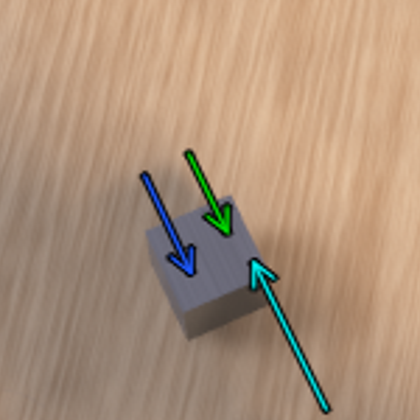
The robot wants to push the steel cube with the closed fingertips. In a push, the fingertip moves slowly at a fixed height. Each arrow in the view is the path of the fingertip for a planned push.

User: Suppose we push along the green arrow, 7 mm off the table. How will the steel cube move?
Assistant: It slides, and turns clockwise by about 30° (seen from above).
